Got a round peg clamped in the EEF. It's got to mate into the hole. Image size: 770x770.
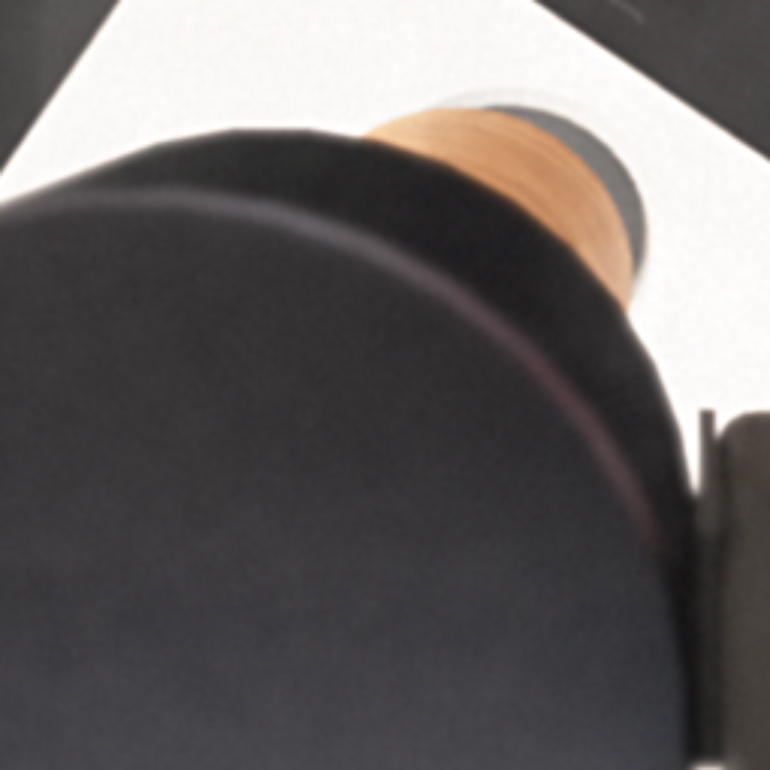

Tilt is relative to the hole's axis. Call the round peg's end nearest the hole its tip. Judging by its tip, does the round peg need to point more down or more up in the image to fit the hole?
down
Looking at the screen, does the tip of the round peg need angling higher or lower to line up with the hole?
Lower
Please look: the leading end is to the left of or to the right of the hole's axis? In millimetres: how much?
left, 2 mm
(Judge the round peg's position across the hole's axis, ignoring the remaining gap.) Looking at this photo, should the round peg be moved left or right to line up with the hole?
It should be moved right.
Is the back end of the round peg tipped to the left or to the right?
left
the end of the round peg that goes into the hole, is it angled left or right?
right
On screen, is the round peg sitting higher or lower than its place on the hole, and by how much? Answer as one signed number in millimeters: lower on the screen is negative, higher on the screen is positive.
+2 mm
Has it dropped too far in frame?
No
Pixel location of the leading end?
(456, 282)
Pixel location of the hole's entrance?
(506, 252)
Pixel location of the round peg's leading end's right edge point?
(632, 283)
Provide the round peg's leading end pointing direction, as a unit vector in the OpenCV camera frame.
[0.00, -0.10, 1.00]
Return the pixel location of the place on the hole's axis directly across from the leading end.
(481, 304)
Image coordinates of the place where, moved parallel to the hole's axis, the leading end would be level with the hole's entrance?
(487, 235)
